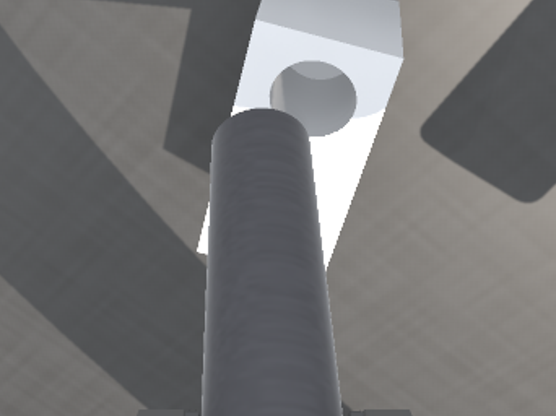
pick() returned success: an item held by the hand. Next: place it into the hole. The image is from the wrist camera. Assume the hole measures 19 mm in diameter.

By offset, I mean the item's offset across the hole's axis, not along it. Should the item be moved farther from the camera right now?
Yes
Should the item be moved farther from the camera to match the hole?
Yes
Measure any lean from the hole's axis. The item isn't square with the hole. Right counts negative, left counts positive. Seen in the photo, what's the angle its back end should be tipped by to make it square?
9°
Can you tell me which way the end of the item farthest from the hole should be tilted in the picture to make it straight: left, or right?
Left
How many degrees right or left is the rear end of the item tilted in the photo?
9° right.
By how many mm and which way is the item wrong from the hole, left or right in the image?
8.9 mm left
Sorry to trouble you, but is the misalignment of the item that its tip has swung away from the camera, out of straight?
No
